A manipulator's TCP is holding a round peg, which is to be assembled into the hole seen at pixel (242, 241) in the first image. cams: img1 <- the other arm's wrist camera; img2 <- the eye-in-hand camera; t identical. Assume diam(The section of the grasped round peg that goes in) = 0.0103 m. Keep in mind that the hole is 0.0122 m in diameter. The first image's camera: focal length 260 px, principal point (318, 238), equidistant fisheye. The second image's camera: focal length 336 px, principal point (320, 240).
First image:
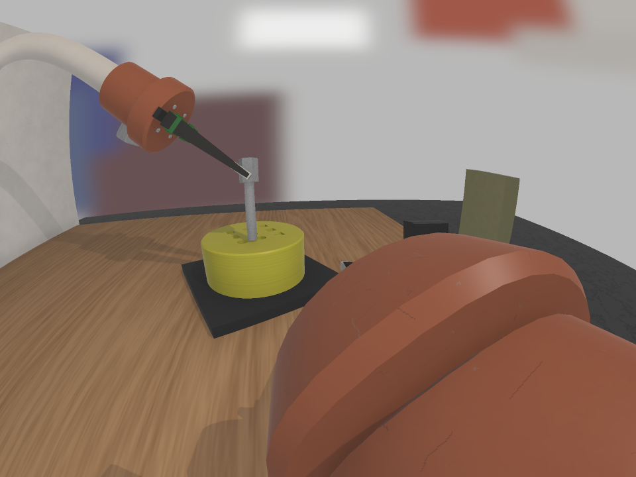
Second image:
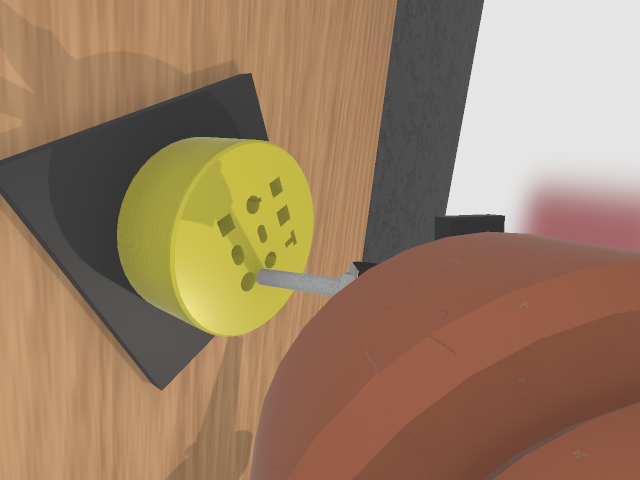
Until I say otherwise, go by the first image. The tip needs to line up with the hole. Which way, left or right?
left
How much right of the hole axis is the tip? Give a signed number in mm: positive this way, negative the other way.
11
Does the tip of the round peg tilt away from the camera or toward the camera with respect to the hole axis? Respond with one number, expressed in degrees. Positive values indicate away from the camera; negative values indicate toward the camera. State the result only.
-9
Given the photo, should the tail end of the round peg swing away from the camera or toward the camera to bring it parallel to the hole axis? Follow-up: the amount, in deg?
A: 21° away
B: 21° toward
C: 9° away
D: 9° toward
D
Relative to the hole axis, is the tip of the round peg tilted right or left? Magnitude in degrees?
0°
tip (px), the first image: (252, 239)
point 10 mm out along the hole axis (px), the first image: (241, 232)
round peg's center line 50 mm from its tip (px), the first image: (249, 192)
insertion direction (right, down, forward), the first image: [0.00, 0.95, 0.33]
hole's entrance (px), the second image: (248, 281)
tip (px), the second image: (262, 276)
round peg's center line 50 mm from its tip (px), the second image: (330, 286)
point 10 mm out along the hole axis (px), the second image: (260, 286)
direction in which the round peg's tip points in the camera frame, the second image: [-0.84, -0.05, 0.55]
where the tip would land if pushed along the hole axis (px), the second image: (260, 276)
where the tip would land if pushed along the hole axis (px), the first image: (252, 240)
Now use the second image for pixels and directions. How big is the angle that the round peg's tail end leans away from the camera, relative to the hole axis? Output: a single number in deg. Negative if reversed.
-4
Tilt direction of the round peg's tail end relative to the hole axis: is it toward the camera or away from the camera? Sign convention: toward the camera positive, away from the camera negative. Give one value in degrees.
4
